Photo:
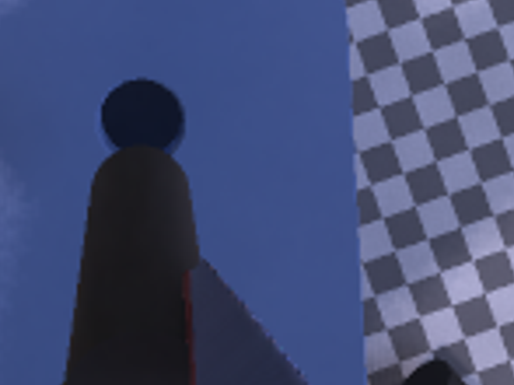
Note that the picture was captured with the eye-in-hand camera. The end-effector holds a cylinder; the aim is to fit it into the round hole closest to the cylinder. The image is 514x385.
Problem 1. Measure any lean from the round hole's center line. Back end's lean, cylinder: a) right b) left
a
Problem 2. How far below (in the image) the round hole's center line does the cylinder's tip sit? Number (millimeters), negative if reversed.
+4.2
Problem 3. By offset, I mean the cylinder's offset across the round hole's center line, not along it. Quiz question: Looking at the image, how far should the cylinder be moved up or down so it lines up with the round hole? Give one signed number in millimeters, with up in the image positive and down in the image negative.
+4.2 mm
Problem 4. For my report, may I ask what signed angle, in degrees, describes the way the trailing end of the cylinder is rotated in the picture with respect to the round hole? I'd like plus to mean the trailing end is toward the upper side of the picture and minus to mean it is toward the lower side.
-2°
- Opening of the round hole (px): (140, 122)
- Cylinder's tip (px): (140, 195)
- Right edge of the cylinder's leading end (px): (189, 194)
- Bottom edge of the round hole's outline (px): (140, 164)
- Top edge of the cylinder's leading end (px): (140, 145)
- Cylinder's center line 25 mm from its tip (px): (140, 250)
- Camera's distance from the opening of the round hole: 22.3 cm
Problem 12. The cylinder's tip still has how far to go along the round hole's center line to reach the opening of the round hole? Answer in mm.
Hard to tell from nearly end-on: roughly 23 to 46 mm. A look from the side would settle it.
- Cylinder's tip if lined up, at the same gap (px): (134, 171)
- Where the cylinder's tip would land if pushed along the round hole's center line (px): (145, 141)
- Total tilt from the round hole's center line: 3 degrees
